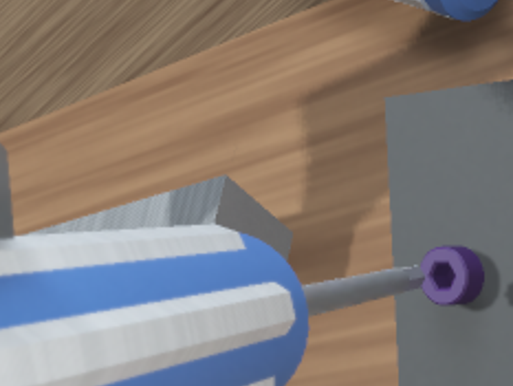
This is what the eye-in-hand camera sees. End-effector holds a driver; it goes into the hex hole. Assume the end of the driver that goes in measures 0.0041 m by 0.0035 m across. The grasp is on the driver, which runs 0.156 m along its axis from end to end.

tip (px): [414, 277]
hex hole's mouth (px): [441, 276]
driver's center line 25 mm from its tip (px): [368, 287]
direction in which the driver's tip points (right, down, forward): [0.45, 0.03, 0.89]
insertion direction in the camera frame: [0.75, 0.03, 0.66]
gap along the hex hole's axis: 8.4 mm
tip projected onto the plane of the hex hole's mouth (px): [444, 275]

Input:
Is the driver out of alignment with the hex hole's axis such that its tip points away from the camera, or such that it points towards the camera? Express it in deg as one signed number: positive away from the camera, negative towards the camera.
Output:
22

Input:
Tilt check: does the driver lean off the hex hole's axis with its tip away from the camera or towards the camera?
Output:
away

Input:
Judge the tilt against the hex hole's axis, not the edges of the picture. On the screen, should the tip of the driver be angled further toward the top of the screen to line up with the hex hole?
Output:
No

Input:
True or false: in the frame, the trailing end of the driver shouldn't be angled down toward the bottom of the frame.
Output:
True
